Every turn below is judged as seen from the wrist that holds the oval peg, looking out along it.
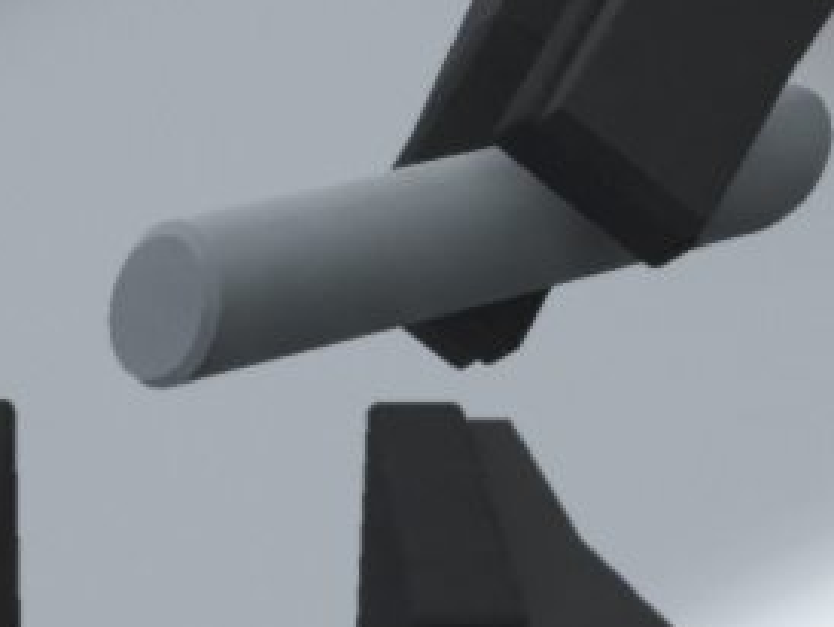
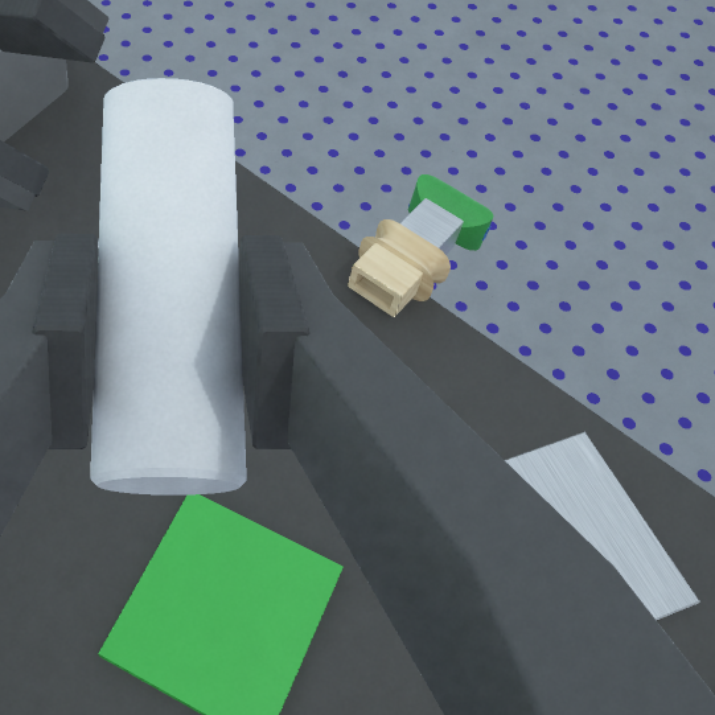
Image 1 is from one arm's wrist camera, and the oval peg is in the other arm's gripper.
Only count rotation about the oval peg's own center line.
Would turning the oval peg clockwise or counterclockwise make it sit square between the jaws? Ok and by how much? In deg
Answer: counterclockwise, 3 degrees

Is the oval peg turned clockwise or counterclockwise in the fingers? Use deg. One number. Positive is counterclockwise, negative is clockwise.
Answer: -3
